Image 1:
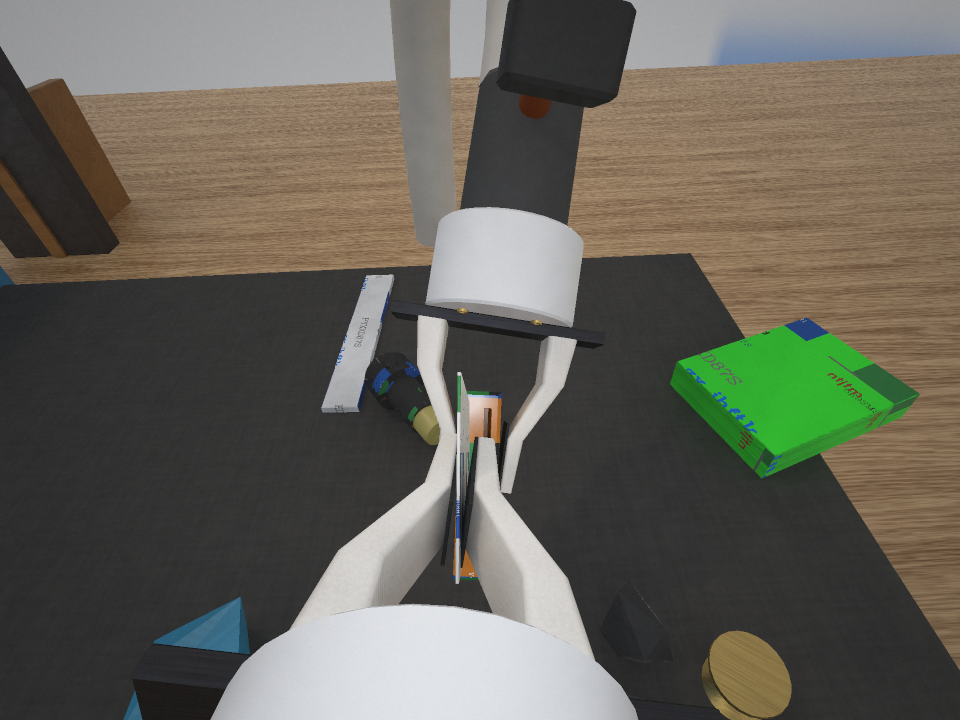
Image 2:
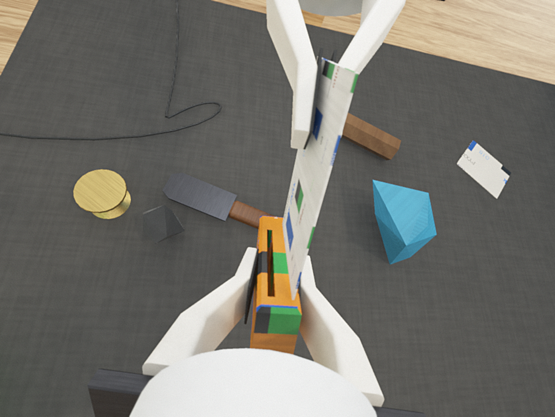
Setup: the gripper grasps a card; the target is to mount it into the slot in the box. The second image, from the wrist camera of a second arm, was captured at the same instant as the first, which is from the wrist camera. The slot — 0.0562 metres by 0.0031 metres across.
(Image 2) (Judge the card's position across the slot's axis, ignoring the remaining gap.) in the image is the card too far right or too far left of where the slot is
too far right

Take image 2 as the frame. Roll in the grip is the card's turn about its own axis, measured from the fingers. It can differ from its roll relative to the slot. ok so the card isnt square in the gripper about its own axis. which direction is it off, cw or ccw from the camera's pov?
ccw

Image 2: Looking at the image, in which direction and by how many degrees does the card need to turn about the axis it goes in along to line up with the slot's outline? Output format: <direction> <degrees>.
clockwise 2.3

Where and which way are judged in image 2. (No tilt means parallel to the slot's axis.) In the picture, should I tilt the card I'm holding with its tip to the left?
No

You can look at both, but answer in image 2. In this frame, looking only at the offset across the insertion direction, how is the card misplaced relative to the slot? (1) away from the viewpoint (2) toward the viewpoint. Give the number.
2

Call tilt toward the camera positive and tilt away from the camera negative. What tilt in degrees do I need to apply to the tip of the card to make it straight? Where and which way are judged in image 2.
+6.1°

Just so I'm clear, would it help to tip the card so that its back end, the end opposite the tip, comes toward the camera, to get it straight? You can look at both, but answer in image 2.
No
